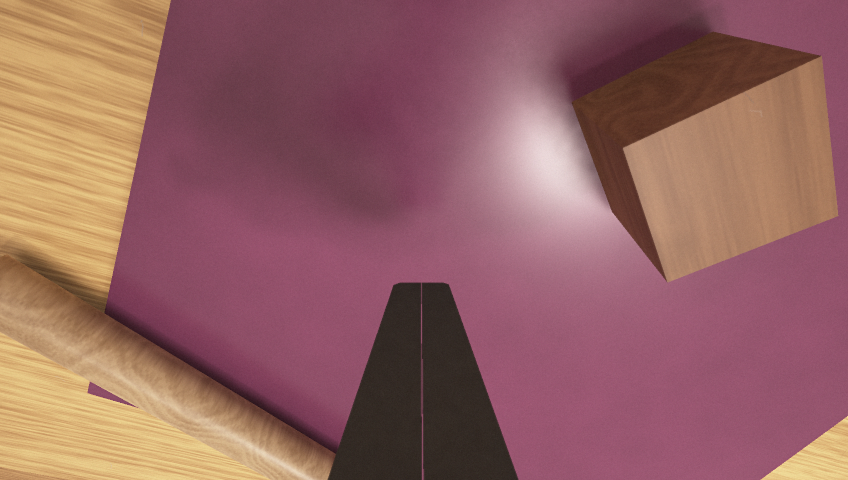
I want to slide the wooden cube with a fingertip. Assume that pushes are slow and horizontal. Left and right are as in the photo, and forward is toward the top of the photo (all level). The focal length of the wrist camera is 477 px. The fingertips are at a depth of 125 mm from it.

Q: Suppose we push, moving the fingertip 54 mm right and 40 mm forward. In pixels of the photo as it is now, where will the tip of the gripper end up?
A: [664, 137]

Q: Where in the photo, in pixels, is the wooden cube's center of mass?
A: [690, 153]

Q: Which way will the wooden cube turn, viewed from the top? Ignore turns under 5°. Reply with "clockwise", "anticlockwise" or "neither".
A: clockwise
